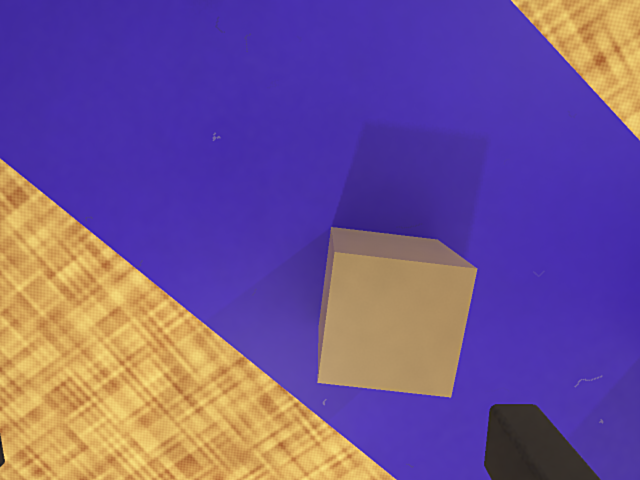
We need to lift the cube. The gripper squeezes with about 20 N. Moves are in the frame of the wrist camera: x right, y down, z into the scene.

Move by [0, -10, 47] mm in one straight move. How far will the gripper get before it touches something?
All the way

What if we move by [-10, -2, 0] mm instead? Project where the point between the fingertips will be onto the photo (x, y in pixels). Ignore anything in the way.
[196, 427]

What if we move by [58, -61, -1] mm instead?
[517, 150]
